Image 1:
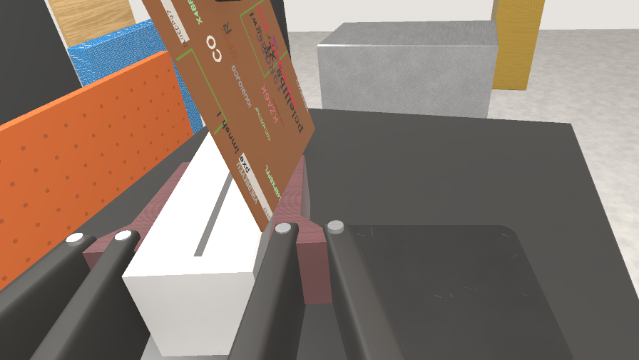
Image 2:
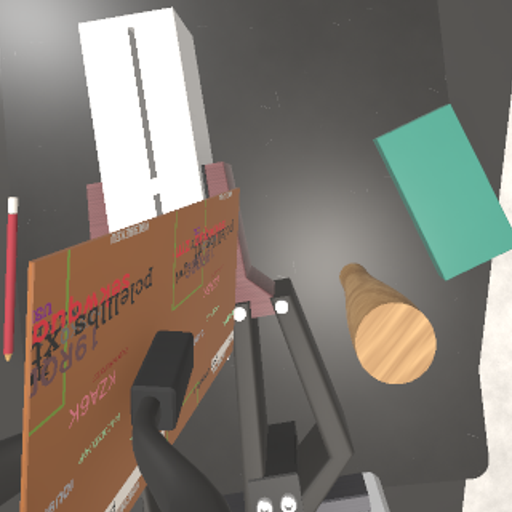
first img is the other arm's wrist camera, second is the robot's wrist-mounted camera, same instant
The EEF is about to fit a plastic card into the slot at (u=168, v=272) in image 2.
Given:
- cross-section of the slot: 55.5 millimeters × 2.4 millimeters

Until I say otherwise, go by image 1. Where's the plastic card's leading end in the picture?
(292, 172)
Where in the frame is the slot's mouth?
(222, 196)
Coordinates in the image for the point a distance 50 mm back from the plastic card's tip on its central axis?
(224, 6)
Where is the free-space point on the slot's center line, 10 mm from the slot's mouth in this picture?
(215, 170)
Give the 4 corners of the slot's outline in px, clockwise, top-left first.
(236, 155), (242, 154), (201, 256), (193, 256)
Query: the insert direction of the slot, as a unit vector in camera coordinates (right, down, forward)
[0.09, 0.84, 0.54]
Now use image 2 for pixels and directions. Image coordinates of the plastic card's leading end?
(235, 268)
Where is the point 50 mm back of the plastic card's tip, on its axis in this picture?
(161, 340)
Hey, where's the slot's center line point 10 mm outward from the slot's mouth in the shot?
(160, 280)
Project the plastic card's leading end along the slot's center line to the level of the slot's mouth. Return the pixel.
(237, 262)
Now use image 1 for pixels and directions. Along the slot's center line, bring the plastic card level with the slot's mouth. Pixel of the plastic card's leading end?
(296, 193)
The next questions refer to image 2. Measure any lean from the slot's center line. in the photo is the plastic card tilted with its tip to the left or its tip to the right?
right
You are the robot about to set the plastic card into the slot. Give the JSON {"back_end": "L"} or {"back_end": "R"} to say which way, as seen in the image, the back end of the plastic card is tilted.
{"back_end": "L"}
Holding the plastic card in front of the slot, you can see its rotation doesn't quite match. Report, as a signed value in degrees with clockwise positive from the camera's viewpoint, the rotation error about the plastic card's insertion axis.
+12 degrees
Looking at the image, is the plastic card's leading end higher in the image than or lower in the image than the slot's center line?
Higher
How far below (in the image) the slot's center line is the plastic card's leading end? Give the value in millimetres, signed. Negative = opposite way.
-3
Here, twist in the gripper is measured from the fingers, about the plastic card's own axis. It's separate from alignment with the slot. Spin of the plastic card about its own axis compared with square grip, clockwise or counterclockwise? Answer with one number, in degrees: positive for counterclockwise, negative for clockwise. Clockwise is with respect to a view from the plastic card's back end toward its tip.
0
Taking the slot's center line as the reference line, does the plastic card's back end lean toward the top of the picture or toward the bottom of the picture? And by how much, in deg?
Down, 3 degrees
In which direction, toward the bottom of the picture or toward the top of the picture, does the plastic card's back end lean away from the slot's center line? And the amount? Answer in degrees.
Down, 3 degrees
